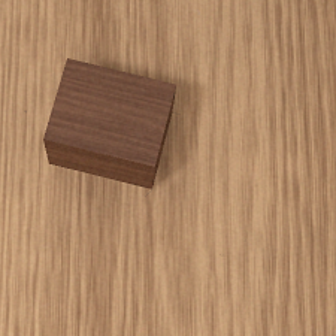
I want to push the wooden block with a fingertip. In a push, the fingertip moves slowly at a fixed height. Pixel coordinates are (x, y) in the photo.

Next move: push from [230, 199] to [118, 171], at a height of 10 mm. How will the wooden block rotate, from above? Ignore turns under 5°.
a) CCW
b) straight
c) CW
c
